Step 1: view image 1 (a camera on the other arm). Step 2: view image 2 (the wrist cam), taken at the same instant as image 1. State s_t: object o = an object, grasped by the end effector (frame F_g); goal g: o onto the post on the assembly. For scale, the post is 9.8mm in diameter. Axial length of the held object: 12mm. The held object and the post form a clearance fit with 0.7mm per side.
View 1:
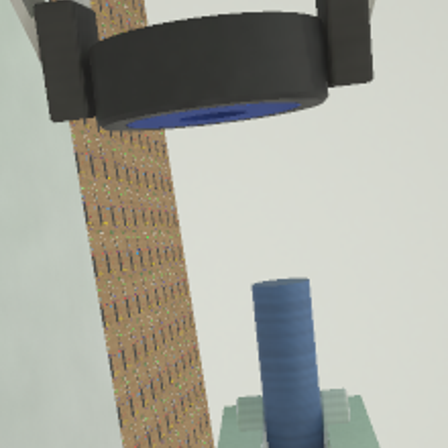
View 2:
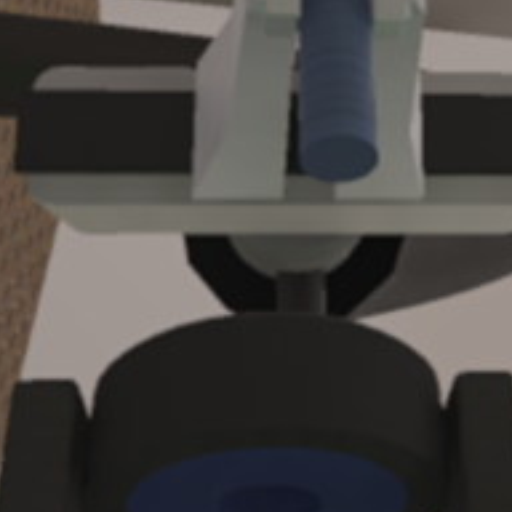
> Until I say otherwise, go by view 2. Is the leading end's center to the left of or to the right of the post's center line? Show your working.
Leading end at [269, 395], post at [339, 159]
Gap along the axis ≈ 28.4 mm
Pushed straight on, it lands at [272, 182]
Its miss has a component of 67.7 px to the left
Scale that way ≈ 8.05 px/mm
Offset = 67.7 / 8.05 = 8.4 mm
Answer: left

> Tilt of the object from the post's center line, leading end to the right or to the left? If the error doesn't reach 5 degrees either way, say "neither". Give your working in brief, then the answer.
Leading end at [269, 395]
10 mm back along its center line: [268, 487]
If it were straight, that would be at [268, 487]
The difference has a component of 0.0 px to the right
At about 9.81 px/mm, that's 0.0 / 9.81 = 0.0 mm
Its back end leans asin(0.0 / 10) = 0° that way
Answer: neither

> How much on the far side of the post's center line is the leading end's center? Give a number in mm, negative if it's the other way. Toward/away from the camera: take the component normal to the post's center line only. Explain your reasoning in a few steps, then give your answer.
View 2: leading end at [269, 395], post at [339, 159]
View 1: leading end at [212, 116], post at [280, 282]
Let g be the gap along the axis, d the offset away from view 2's camera, and s the offset to the right in view 2
s ≈ -8.4 mm
In view 2 it looks 25.1 mm out along the axis: 0.8 g + 0.6 d + 0.02 s = 25.1
In view 1 it looks 27.7 mm out along the axis: 0.99 g - 0.11 d = 27.7
Solving: g = 28.4 mm, d = 4.2 mm
Answer: +4.2
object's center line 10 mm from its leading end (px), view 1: [206, 52]
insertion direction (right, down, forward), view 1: [0.11, 0.98, 0.14]
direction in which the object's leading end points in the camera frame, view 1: [0.11, 0.98, 0.14]
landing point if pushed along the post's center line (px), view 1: [230, 290]
